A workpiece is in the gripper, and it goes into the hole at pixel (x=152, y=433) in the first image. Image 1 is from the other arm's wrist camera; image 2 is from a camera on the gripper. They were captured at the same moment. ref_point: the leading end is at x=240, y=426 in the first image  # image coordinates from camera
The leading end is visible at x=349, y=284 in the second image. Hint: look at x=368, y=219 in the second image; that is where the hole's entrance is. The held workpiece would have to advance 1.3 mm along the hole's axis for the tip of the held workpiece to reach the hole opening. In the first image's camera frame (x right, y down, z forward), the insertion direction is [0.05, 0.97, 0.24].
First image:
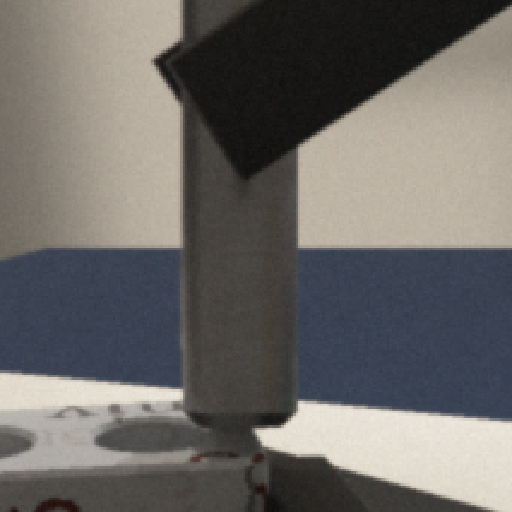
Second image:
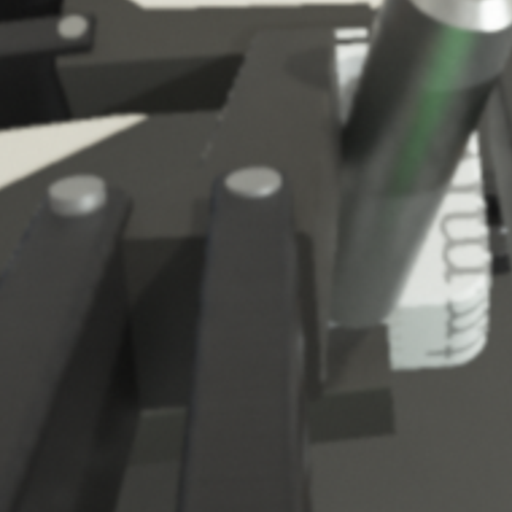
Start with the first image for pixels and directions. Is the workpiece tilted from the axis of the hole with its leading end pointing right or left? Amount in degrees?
Left, 1°
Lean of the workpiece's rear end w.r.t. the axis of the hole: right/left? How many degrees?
Right, 1°
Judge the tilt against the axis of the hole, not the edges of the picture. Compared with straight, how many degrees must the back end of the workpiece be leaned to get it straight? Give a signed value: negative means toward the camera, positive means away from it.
-12°
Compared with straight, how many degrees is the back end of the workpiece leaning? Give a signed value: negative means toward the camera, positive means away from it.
+12°
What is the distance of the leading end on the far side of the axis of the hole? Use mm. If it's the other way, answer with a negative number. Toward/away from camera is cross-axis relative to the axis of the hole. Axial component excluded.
-2
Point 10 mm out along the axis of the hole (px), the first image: x=149, y=359
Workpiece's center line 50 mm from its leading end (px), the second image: x=425, y=79
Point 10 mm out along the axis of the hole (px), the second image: x=366, y=180
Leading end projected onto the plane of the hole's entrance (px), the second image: x=350, y=289
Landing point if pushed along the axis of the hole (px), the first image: x=240, y=435
